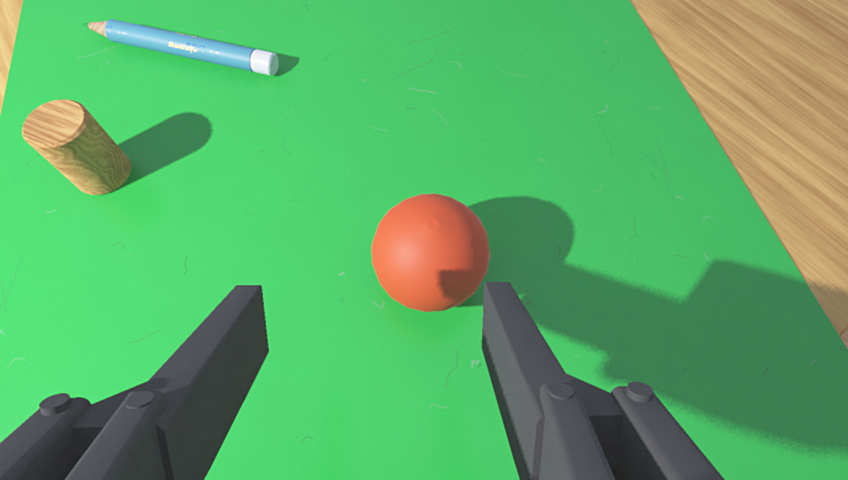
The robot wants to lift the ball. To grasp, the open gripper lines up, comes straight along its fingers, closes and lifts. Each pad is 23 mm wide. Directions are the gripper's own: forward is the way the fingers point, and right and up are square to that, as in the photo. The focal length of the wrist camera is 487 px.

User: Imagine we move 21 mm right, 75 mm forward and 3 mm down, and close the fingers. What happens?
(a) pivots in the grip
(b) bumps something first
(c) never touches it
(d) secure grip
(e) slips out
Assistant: d

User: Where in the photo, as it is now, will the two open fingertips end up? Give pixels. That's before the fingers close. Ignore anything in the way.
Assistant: (356, 247) and (502, 246)
